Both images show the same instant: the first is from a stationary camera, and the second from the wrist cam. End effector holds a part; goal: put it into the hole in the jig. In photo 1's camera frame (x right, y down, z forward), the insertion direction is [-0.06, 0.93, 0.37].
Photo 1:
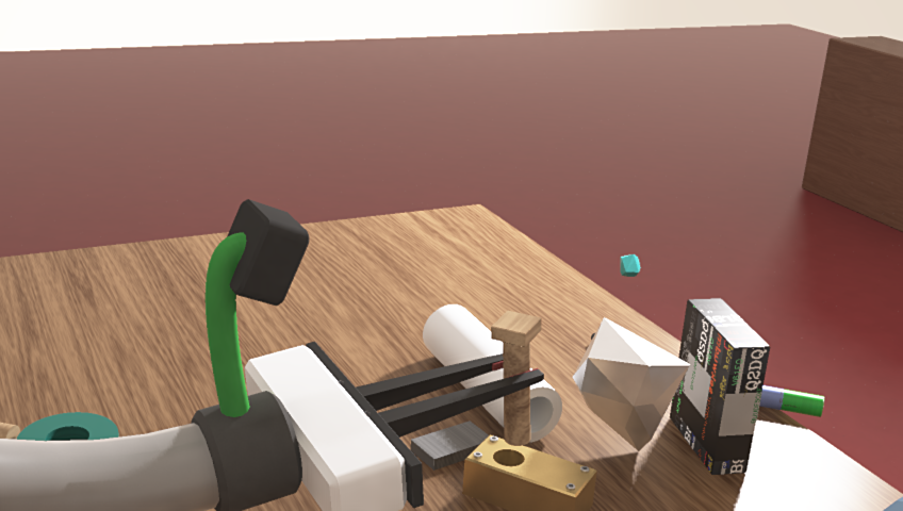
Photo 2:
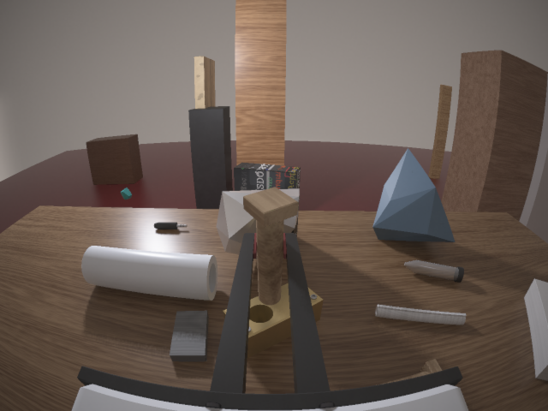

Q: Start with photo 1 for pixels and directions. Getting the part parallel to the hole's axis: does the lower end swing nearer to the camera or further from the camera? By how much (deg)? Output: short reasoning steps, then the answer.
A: Lower end at [517, 438]
50 mm back along its center line: [516, 362]
If it were straight, that would be at [524, 360]
The difference has a component of 2.5 px nearer to the camera
At about 0.83 px/mm, that's 2.5 / 0.83 = 3.0 mm
Its back end leans asin(3.0 / 50) = 3° that way, so its lower end points further from the camera
Answer: Nearer, 3°
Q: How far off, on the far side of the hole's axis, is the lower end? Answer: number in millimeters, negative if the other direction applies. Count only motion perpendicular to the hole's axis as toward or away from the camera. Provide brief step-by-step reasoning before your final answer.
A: Photo 1: lower end at [517, 438], hole at [508, 457]
Photo 2: lower end at [269, 296], hole at [260, 313]
Let g be the gap along the axis, d the offset away from photo 1's camera, and s the offset to the right in photo 1
s ≈ 3.9 mm
In photo 1 it looks 11.2 mm out along the axis: 0.85 g + 0.53 d = 11.2
In photo 2 it looks 6.7 mm across the axis (right is positive): -0.8 d + 0.6 s = 6.7
Solving: g = 16.6 mm, d = -5.4 mm
Answer: -5.4
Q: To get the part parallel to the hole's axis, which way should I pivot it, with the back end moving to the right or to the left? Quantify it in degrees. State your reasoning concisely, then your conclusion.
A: Lower end at [517, 438]
50 mm back along its center line: [516, 362]
If it were straight, that would be at [524, 360]
The difference has a component of 7.9 px to the left
At about 1.82 px/mm, that's 7.9 / 1.82 = 4.3 mm
Its back end leans asin(4.3 / 50) = 5° that way, so its lower end points to the right
Answer: Right, 5°
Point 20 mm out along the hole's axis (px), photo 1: [511, 427]
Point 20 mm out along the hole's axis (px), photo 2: [259, 293]
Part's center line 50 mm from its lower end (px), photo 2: [269, 238]
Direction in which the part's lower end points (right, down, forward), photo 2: [-0.01, 0.87, 0.50]
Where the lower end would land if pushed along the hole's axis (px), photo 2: [269, 313]
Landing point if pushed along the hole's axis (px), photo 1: [515, 463]
